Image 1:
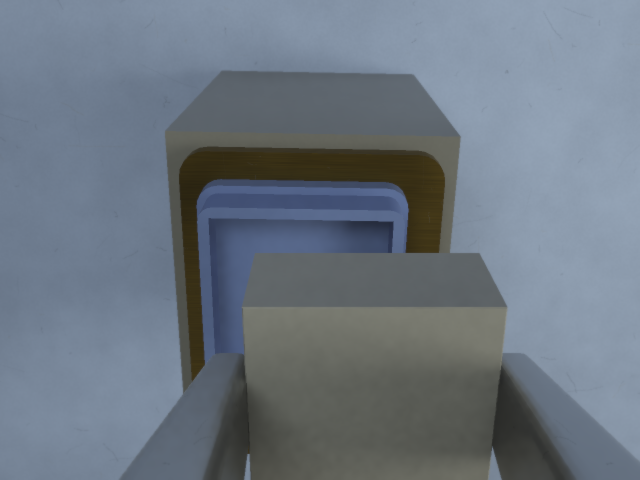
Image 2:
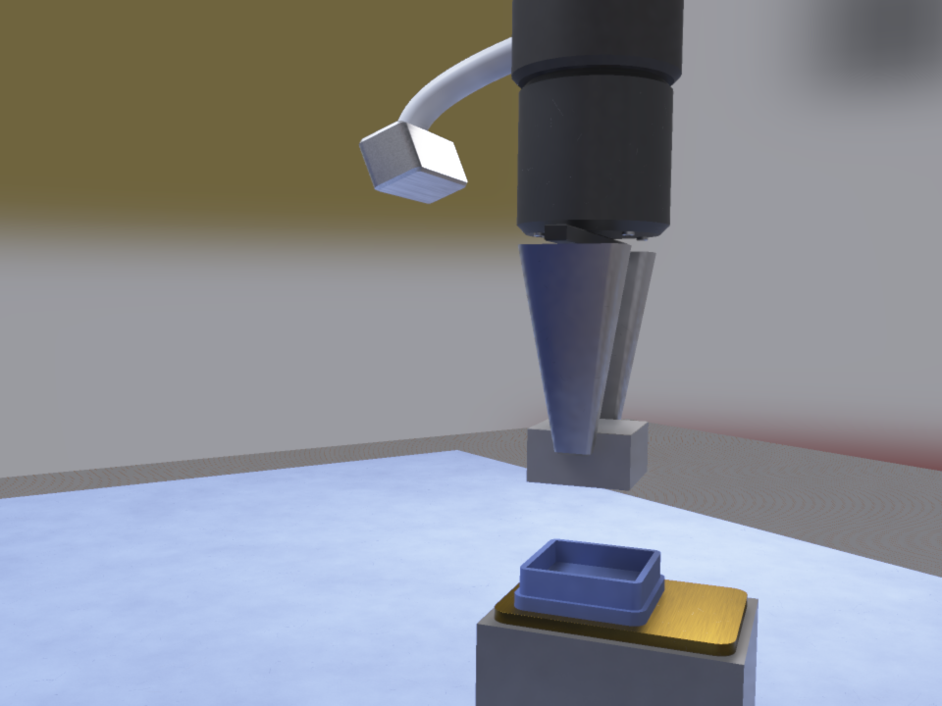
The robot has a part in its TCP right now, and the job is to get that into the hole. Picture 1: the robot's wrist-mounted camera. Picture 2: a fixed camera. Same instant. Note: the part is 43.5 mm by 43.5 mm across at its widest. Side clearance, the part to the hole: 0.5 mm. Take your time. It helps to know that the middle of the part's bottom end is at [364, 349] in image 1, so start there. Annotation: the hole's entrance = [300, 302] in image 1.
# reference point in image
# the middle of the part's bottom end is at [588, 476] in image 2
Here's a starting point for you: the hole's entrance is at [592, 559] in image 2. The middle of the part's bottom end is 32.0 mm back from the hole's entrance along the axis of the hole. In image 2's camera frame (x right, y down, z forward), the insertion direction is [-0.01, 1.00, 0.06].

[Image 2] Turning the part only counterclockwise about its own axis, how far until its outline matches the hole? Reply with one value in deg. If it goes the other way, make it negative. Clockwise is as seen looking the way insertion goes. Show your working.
Across its leading end, its midline runs from [540, 472] to [638, 480]
Matched to the hole, that would run from [540, 472] to [638, 481]
So it's rolled about 1° counterclockwise
So: -1
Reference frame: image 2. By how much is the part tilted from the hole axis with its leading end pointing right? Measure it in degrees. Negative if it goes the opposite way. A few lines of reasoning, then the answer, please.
Leading end at [588, 476]
10 mm back along its center line: [589, 454]
If it were straight, that would be at [589, 454]
The difference has a component of 0.0 px left
At about 2.32 px/mm, that's 0.0 / 2.32 = 0.0 mm
Its back end leans asin(0.0 / 10) = 0° that way
So: 0
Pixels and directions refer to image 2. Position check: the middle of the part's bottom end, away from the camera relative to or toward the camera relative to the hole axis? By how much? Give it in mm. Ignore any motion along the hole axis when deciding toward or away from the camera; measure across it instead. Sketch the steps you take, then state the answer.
Image 2: leading end at [588, 476], hole at [592, 559]
Image 1: leading end at [364, 349], hole at [300, 302]
Let g be the gap along the axis, d the offset away from image 2's camera, and s the offset to the right in image 2
s ≈ -2.3 mm
In image 2 it looks 35.0 mm out along the axis: 0.96 g + 0.28 d = 35.0
In image 1 it looks 13.9 mm across the axis (right is positive): 0.96 d + 0.29 s = 13.9
Solving: g = 32.0 mm, d = 15.2 mm
So: away, 15.2 mm
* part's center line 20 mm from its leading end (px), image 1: [370, 408]
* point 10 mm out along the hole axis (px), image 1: [299, 321]
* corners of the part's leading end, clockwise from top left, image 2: [526, 482], [553, 464], [647, 471], [629, 491]
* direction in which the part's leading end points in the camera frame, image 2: [-0.01, 1.00, 0.06]
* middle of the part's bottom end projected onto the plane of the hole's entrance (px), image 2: [587, 548]
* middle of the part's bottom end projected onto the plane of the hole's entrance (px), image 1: [358, 282]
